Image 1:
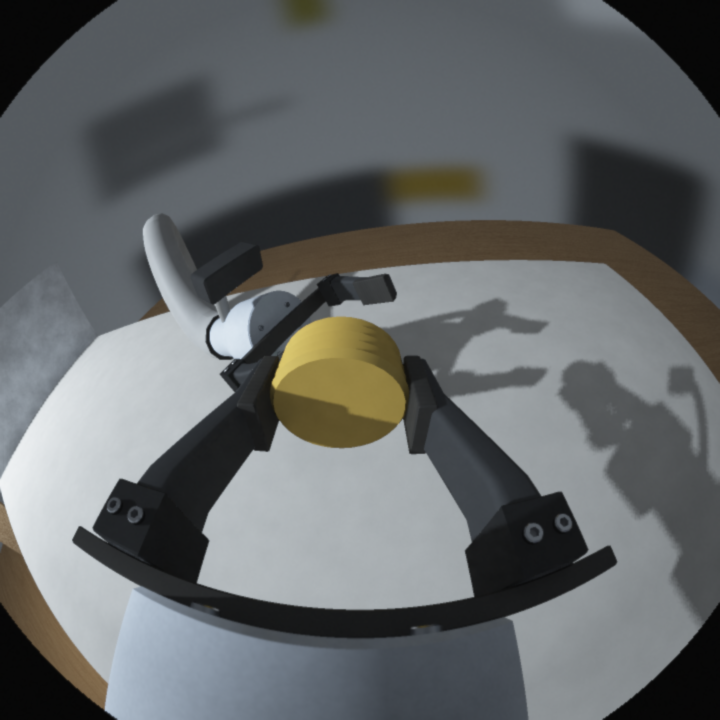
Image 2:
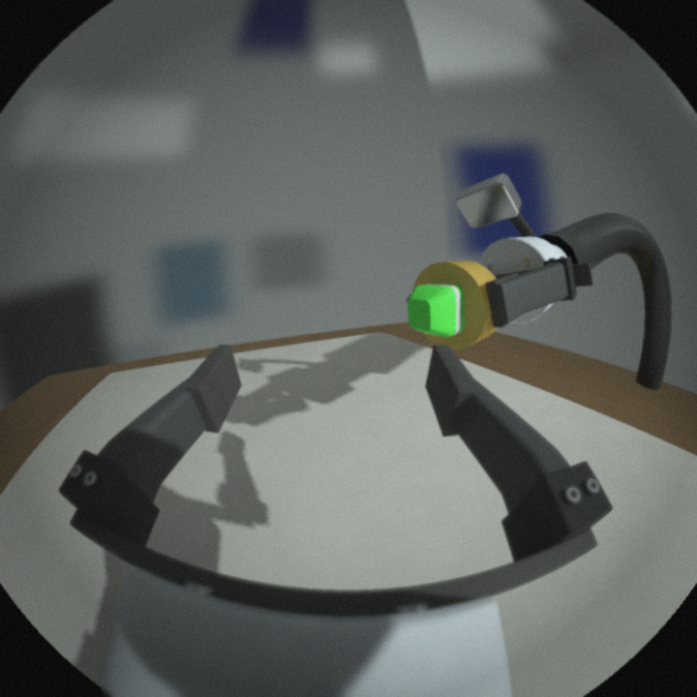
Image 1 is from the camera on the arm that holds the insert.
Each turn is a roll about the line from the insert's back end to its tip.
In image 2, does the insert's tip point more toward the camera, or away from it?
toward
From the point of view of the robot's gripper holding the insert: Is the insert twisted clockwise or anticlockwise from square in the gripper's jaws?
anticlockwise
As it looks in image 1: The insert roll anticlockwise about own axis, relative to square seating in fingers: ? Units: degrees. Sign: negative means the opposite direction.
11
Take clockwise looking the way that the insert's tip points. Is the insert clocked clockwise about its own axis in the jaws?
no
